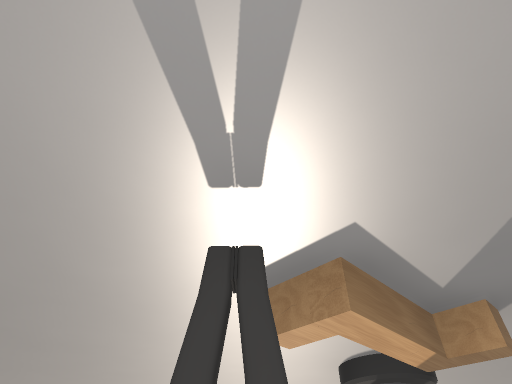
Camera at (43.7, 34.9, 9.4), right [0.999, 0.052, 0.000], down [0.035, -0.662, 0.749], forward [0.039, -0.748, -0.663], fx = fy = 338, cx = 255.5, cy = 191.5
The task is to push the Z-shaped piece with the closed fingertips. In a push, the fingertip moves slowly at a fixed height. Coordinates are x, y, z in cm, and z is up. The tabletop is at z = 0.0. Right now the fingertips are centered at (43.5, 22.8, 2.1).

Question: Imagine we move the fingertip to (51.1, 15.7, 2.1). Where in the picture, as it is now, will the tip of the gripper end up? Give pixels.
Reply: (367, 322)

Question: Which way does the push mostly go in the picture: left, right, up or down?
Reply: right

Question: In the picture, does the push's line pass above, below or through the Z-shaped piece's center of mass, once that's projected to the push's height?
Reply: Through it

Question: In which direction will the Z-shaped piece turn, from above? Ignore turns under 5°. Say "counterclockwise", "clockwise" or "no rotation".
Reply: no rotation

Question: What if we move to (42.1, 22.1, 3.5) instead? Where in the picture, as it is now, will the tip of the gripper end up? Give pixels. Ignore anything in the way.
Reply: (197, 293)

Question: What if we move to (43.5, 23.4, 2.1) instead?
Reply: (236, 245)

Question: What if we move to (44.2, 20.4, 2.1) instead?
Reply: (250, 281)

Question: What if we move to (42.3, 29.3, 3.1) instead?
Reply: (188, 149)

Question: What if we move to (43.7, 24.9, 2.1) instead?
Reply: (241, 224)

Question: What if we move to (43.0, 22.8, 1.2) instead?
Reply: (223, 234)

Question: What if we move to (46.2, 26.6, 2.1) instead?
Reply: (318, 195)
